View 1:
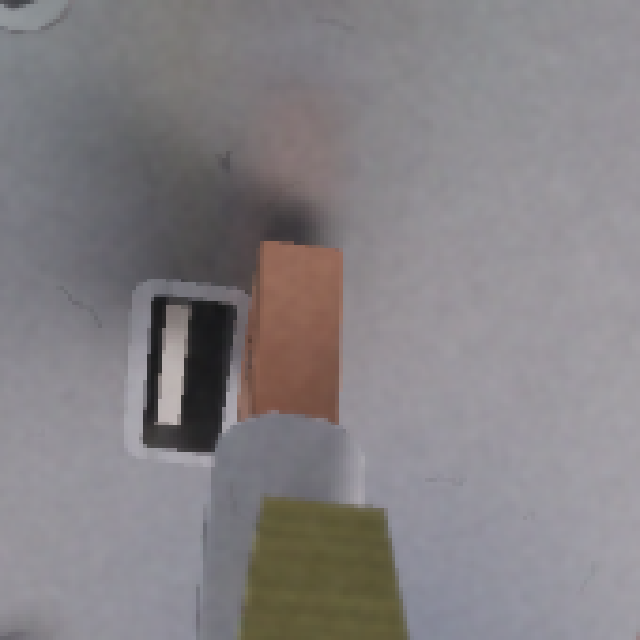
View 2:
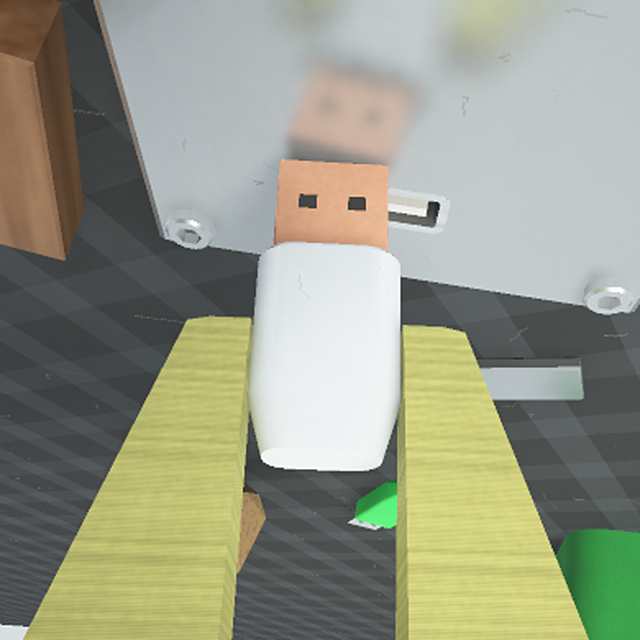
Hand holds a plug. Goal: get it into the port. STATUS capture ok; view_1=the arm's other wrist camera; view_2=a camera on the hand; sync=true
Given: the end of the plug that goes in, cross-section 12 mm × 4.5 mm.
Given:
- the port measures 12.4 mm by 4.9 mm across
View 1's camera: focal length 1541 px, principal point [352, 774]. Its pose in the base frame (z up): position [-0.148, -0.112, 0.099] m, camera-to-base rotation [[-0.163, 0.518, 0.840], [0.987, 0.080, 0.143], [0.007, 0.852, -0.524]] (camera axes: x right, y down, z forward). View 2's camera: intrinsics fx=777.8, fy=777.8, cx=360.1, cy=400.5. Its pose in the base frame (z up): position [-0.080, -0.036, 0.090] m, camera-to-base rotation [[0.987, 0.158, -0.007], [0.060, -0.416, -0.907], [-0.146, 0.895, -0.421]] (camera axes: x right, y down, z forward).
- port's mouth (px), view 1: [187, 378]
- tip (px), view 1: [288, 317]
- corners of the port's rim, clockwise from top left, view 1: [151, 292], [238, 303], [218, 454], [141, 446]
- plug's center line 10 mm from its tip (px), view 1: [281, 463]
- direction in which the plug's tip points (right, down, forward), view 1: [0.02, -0.91, 0.41]
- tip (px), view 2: [333, 174]
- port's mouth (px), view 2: [386, 207]
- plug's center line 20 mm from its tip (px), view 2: [327, 329]
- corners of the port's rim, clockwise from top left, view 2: [336, 185], [441, 202], [435, 228], [335, 212]
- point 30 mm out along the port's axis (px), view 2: [348, 437]
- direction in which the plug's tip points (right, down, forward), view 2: [0.02, -0.91, 0.41]
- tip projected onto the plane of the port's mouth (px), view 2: [335, 168]
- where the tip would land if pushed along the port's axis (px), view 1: [288, 306]
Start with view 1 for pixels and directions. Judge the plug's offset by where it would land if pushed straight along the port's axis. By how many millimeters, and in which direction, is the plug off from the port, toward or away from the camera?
6 mm toward the camera
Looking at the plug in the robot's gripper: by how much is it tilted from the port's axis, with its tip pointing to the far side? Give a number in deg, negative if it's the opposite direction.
-7.3
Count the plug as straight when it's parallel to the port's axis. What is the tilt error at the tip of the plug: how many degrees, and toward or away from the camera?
7.3° toward the camera
